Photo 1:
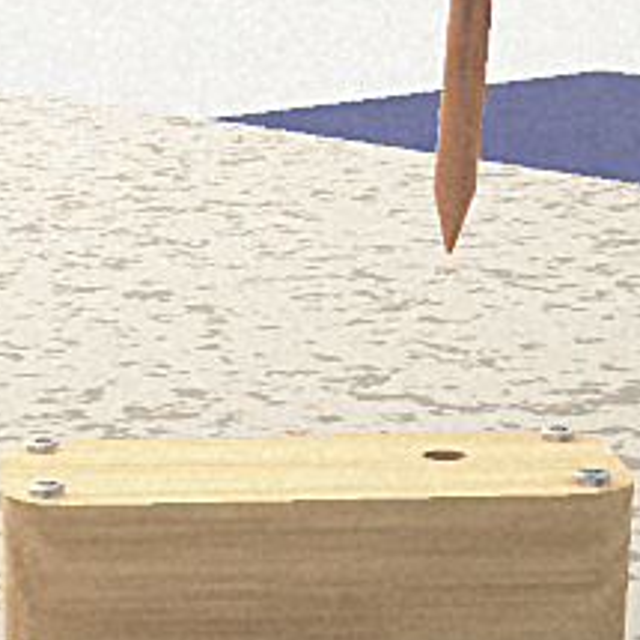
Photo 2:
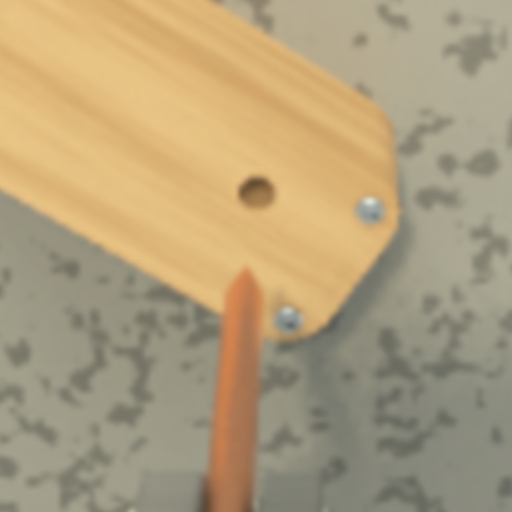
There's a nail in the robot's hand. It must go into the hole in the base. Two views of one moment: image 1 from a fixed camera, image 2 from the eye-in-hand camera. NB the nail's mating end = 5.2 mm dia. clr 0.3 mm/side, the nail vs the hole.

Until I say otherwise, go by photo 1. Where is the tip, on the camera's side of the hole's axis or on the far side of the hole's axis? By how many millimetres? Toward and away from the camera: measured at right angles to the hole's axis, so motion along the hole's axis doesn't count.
far side, 1.1 mm
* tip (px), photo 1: [448, 253]
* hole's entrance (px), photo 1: [444, 455]
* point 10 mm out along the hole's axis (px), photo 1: [447, 377]
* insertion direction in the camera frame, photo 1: [0.04, 0.93, 0.35]
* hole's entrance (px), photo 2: [257, 193]
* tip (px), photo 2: [246, 267]
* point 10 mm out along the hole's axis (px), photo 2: [252, 223]
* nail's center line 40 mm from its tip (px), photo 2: [232, 457]
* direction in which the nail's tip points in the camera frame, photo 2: [-0.04, -0.40, 0.92]
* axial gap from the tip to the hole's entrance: 25.3 mm
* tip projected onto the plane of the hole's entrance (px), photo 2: [260, 186]
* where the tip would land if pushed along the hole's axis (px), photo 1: [440, 453]
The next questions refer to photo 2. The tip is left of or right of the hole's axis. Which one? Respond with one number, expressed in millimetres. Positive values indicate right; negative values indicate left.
+0.2
